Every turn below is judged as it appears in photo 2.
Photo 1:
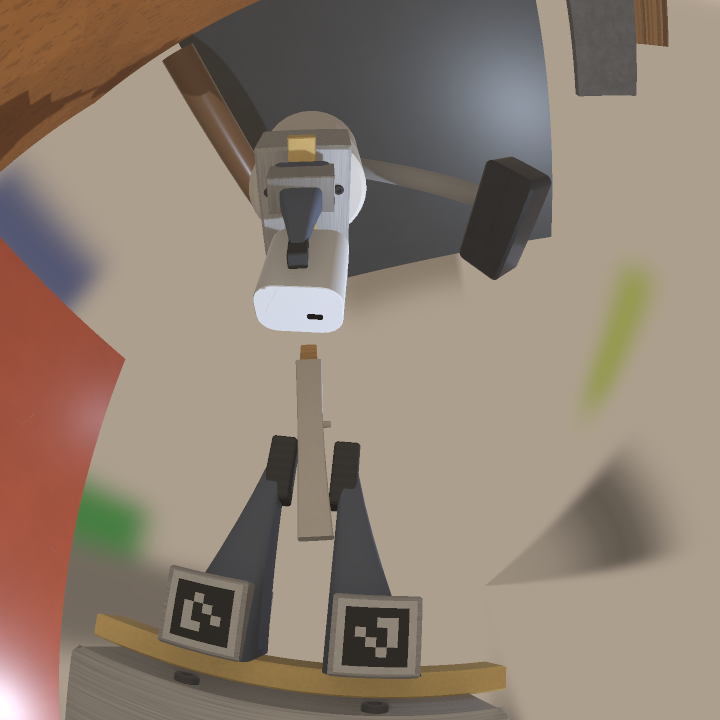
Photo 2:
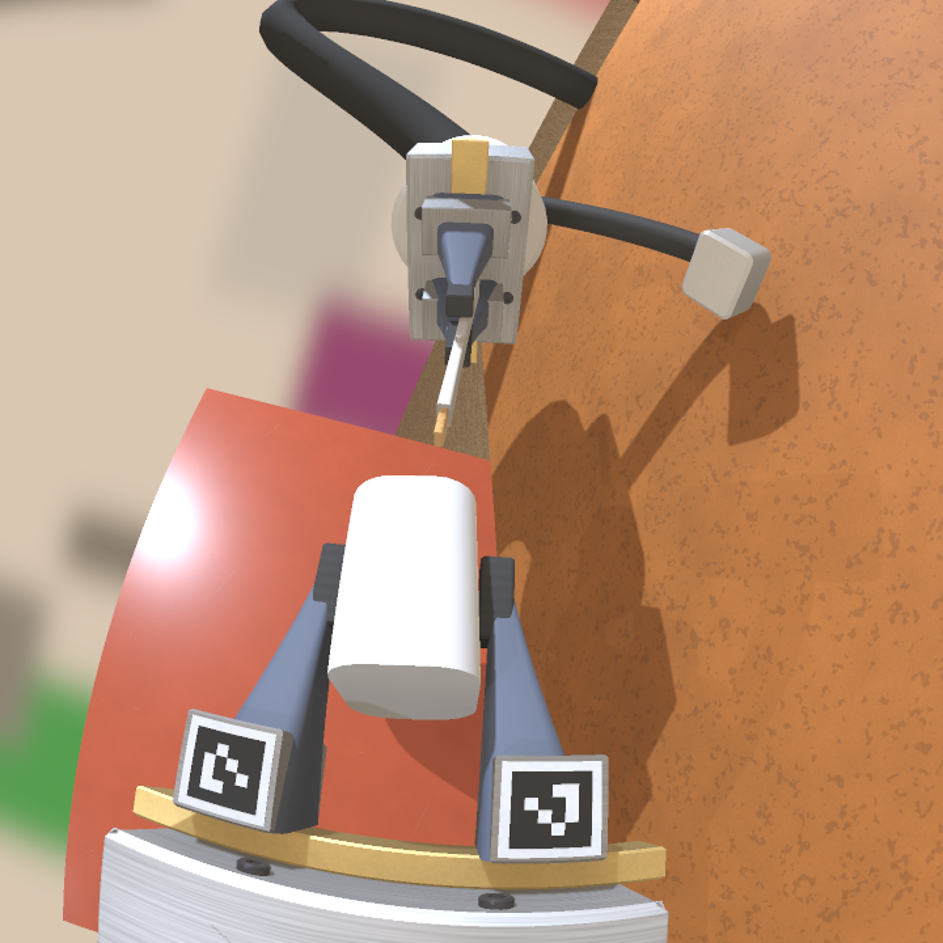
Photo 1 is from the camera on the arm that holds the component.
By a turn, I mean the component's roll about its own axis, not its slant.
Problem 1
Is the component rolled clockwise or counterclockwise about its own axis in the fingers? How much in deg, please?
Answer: Clockwise, 1°
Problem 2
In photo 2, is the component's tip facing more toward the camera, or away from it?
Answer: Toward
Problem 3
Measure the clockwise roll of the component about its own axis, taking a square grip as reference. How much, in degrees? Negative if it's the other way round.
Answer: 1
